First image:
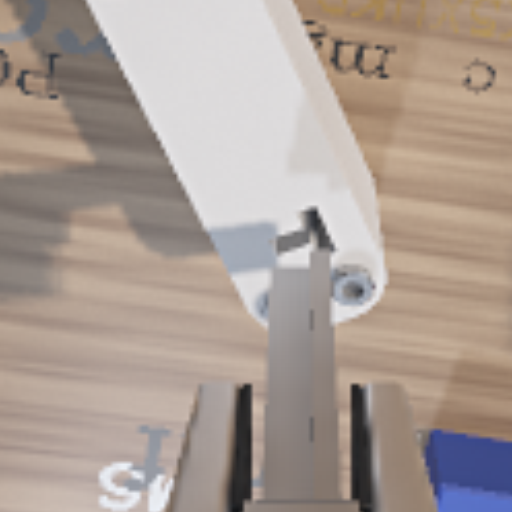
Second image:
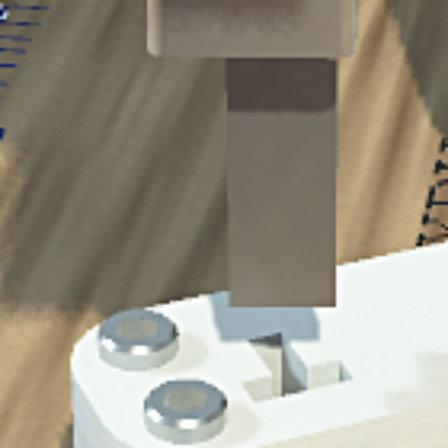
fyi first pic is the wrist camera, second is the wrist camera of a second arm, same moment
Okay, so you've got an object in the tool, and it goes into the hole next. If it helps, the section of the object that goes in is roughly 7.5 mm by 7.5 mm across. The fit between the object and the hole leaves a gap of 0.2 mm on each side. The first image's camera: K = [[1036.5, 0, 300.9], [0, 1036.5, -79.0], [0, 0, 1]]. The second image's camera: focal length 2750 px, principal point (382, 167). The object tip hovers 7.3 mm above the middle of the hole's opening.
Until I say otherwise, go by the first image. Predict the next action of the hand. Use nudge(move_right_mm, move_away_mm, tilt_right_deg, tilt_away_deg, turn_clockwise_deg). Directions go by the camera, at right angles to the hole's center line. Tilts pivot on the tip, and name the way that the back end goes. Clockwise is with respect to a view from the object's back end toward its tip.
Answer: nudge(0.0, -0.1, 0, 0, -22)
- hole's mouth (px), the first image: (299, 238)
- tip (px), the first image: (300, 274)
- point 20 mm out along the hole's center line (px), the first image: (299, 345)
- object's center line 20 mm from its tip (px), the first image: (300, 394)
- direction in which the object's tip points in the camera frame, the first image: [0.00, -0.33, 0.95]
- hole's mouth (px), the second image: (284, 363)
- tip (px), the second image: (282, 279)
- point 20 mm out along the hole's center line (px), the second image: (283, 123)
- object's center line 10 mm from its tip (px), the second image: (282, 158)
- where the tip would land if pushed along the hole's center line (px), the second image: (282, 363)
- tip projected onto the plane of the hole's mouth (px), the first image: (299, 239)
